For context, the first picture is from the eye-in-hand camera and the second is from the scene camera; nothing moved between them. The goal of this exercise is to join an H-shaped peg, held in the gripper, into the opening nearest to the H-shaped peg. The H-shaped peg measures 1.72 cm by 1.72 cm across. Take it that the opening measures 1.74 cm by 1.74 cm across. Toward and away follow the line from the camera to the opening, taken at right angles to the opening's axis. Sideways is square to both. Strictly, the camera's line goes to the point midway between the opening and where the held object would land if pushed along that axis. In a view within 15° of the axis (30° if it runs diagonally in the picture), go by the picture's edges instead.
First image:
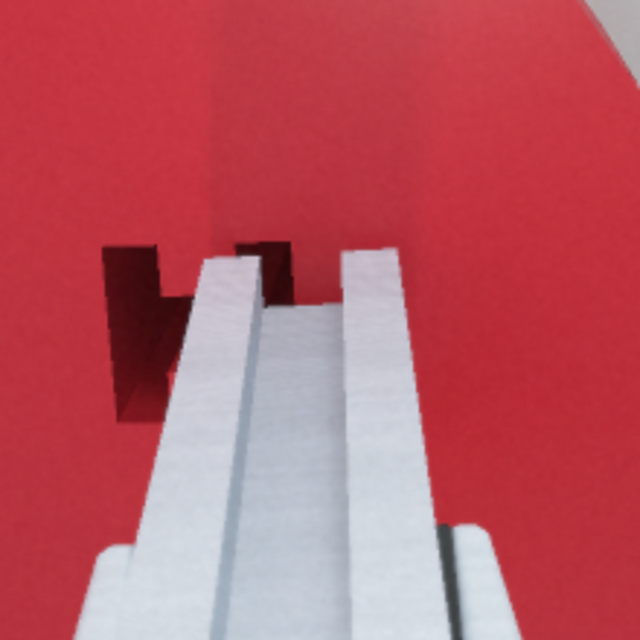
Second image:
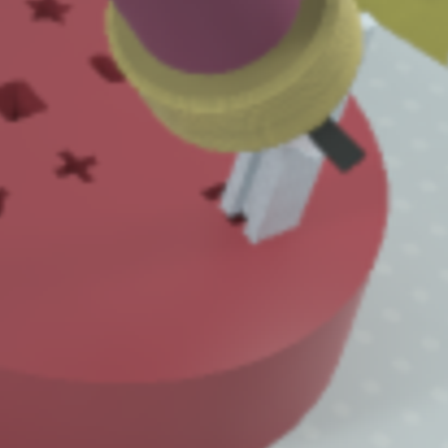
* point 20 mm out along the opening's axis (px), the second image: (250, 156)
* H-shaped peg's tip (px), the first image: (306, 343)
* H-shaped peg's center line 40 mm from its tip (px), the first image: (297, 568)

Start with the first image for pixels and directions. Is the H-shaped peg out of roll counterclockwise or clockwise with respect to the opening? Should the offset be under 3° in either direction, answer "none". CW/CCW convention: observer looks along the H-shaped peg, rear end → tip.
none

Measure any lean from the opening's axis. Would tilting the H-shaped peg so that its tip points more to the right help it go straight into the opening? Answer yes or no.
yes
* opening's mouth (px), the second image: (238, 200)
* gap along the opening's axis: 2.3 mm
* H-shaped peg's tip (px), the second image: (258, 215)
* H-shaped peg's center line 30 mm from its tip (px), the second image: (281, 153)
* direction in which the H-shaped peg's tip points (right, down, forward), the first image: [-0.05, -0.27, 0.96]
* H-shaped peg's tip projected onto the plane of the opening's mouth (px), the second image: (256, 220)
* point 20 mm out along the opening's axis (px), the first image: (163, 421)
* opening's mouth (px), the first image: (202, 334)

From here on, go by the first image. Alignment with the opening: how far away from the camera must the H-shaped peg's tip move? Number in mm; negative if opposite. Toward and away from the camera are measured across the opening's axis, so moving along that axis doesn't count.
3.4
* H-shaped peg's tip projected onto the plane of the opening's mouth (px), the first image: (308, 334)

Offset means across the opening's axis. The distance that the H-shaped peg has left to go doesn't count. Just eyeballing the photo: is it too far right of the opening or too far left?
It's too far right.

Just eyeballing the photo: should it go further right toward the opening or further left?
It should go further left.
